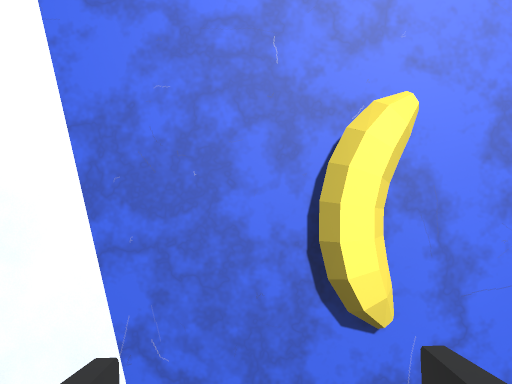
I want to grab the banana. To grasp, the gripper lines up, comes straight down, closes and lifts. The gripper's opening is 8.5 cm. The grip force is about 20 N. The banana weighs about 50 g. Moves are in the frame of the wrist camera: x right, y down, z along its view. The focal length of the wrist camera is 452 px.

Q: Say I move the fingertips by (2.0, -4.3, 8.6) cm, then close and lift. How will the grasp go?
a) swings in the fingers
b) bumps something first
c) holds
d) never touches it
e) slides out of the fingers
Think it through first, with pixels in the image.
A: Open fingertips: (216, 212) and (396, 205)
Their height above the table: 1.1 cm
Way in: clear.
The fingers overlap it by 1.5 cm from their tips.
Width at the pads: 3.0 cm
Once gripped, the pads press on it head-on.
Weight: about 50 g
Center of mass: (363, 206), 0.5 cm horizontally from the middle of where it's gripped
The pads can hold that.
Answer: c
